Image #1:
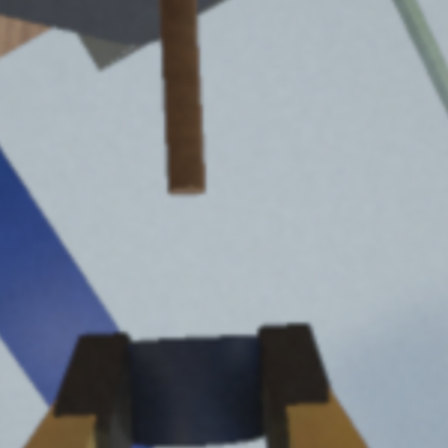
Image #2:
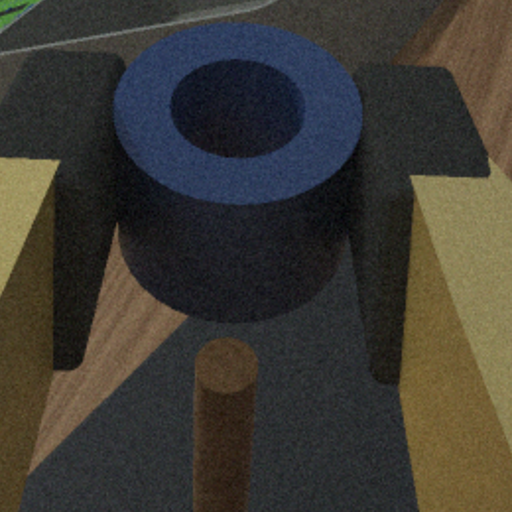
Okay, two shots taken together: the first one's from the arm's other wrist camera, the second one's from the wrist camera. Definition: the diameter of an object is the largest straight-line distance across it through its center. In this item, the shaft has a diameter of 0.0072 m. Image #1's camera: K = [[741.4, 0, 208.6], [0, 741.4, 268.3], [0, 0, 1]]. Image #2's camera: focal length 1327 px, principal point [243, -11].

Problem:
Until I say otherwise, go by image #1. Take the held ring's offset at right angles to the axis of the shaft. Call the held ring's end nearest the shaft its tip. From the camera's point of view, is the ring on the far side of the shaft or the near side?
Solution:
The near side

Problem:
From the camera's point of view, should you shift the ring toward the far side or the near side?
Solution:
The far side

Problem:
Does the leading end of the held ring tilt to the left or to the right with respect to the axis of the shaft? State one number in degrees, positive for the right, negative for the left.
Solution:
+0.2
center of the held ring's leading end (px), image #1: [193, 338]
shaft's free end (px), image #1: [187, 191]
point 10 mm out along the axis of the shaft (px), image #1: [189, 246]
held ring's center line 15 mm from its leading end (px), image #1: [197, 425]
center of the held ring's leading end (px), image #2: [232, 228]
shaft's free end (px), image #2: [226, 364]
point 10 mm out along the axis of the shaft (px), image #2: [228, 312]
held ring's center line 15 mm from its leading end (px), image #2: [237, 125]
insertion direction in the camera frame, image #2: [-0.03, 0.75, 0.66]
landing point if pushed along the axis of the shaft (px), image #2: [225, 377]
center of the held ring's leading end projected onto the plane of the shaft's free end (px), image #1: [186, 189]
